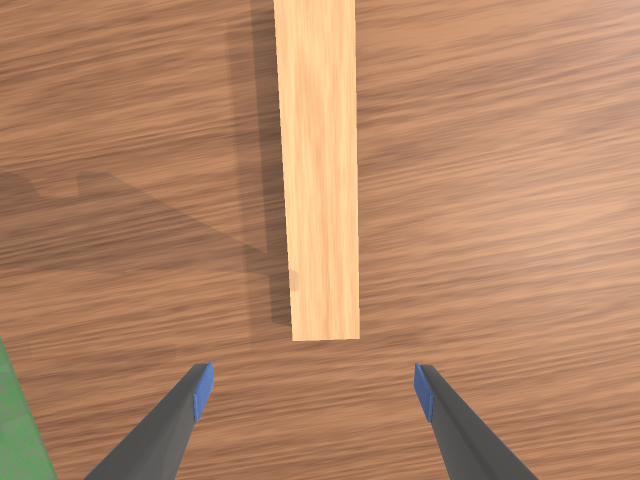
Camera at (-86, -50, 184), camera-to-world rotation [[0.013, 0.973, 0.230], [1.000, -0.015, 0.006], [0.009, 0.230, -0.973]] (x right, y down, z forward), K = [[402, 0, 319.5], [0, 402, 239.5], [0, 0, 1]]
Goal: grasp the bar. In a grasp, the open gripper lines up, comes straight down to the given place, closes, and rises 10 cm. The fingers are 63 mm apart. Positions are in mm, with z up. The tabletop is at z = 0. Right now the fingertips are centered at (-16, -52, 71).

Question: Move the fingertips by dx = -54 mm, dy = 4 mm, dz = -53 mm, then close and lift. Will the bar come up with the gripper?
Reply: No
